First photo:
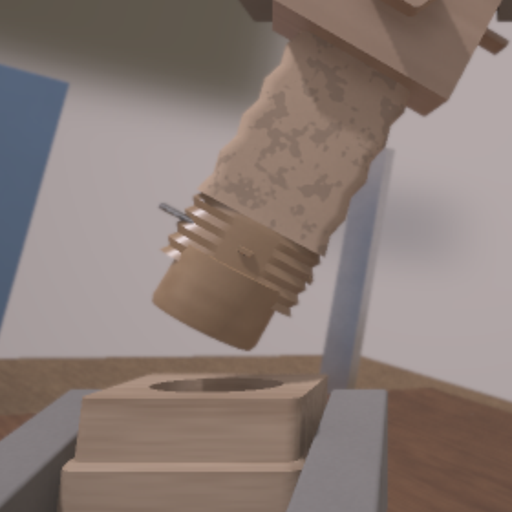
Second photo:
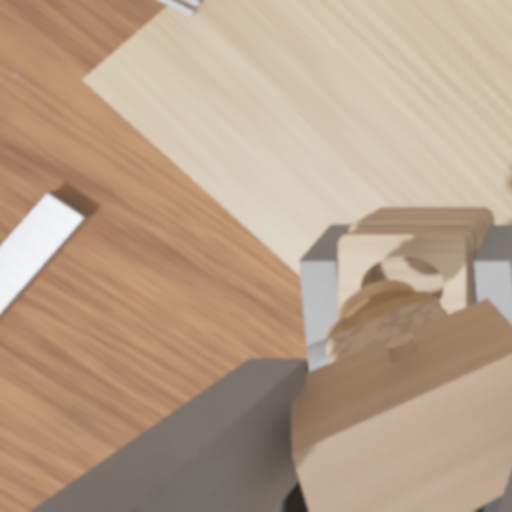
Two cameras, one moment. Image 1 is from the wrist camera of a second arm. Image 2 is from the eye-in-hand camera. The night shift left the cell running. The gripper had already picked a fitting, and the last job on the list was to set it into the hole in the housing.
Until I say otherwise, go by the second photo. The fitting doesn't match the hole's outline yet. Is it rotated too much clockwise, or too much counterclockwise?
It's rotated too much counterclockwise.
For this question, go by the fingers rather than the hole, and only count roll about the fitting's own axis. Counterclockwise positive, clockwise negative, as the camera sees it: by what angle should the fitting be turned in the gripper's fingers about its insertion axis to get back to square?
-15°
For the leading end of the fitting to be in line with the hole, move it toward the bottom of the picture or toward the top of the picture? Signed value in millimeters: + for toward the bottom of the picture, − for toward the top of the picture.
-2.1
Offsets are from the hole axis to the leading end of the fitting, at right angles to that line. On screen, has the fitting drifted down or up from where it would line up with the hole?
Down
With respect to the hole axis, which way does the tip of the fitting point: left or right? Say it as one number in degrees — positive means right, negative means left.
-27
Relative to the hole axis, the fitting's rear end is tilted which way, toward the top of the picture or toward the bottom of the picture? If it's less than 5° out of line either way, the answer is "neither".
neither
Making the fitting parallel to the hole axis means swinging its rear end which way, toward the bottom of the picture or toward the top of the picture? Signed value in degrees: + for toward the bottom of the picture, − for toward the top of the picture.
2
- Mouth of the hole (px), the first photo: (217, 384)
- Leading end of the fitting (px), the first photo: (201, 325)
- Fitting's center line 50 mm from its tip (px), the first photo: (349, 73)
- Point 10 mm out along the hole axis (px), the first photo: (222, 321)
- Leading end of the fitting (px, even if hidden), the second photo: (377, 307)
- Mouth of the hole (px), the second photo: (402, 286)
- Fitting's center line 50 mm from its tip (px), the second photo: (408, 383)
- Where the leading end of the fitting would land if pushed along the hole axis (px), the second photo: (391, 294)
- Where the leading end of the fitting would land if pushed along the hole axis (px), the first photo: (196, 386)
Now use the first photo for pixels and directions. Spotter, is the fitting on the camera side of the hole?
Yes
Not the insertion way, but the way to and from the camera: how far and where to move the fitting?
1.2 mm farther from the camera
